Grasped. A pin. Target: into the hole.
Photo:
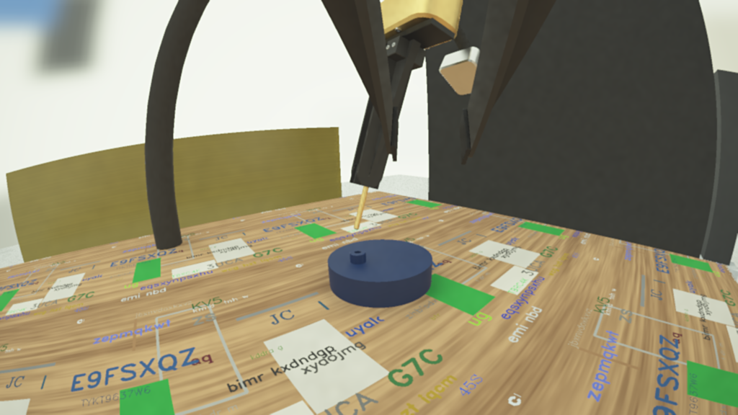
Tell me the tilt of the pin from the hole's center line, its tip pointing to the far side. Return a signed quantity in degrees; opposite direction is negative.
-8.8

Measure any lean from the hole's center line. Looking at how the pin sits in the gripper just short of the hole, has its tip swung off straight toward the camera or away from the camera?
Its tip has swung 8.8° toward the camera.

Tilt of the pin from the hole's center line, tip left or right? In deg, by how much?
left, 15.9 degrees

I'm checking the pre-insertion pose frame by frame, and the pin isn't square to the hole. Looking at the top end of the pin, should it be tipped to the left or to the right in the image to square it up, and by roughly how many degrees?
To the left, about 15.9°
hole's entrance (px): (357, 252)
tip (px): (356, 229)
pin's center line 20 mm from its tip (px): (361, 205)
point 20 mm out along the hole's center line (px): (356, 229)
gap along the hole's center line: 20.9 mm
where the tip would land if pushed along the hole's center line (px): (357, 253)
